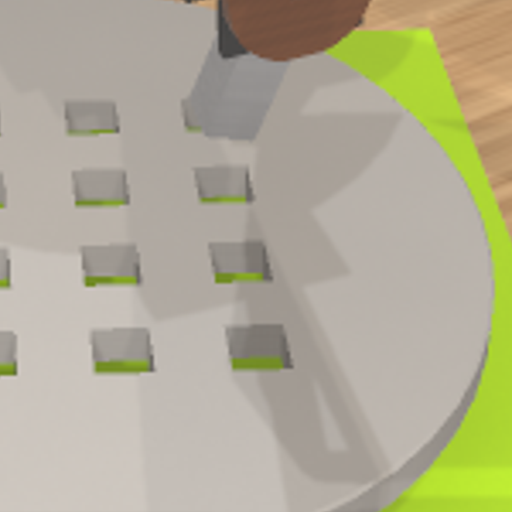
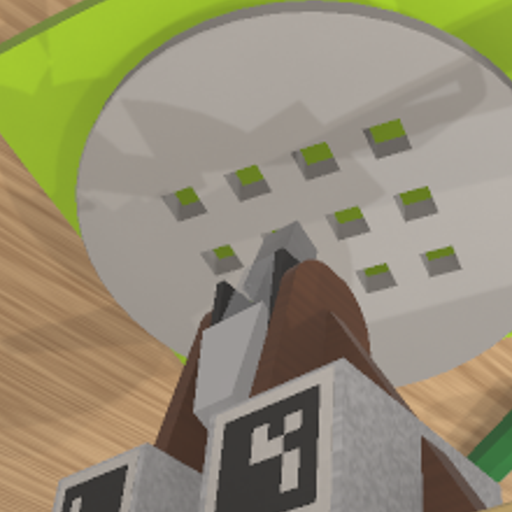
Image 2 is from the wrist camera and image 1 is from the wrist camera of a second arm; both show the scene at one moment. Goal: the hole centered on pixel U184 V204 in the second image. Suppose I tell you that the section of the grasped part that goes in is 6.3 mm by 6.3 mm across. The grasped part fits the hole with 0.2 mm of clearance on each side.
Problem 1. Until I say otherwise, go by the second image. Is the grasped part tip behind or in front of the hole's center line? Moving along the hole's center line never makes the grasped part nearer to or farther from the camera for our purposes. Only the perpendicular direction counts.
In front

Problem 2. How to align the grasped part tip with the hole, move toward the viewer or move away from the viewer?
Away

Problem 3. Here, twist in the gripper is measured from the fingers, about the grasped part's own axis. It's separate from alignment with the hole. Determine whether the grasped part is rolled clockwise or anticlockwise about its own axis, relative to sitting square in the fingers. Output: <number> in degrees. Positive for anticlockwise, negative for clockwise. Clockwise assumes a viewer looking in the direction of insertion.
-3.7

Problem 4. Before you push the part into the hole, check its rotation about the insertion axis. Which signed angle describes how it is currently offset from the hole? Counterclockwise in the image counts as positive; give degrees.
+9.7°

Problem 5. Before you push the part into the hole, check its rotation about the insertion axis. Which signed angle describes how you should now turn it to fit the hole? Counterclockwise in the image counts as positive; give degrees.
-9.7°

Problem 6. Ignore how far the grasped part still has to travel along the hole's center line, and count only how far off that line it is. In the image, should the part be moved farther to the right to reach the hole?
No

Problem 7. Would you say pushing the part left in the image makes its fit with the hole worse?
No

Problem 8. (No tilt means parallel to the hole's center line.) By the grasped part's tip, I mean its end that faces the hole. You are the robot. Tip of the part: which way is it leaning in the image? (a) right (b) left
a

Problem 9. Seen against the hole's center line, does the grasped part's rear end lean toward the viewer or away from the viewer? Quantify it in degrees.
15.0° toward
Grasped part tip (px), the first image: (220, 120)
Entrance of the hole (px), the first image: (208, 114)
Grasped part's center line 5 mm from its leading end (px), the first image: (235, 88)
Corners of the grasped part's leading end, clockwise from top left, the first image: (188, 99), (237, 103), (253, 142), (203, 137)
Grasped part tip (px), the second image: (291, 243)
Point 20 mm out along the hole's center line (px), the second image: (163, 279)
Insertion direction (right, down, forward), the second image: [0.04, -0.73, 0.68]
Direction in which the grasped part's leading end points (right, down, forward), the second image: [0.11, -0.51, 0.86]
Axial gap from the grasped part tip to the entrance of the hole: 17.6 mm
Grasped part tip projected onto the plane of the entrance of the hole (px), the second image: (300, 178)
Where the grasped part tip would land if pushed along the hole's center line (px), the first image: (215, 237)

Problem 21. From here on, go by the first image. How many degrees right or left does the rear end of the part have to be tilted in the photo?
16.8° left.

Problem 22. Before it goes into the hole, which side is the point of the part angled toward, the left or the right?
It's angled toward the left.
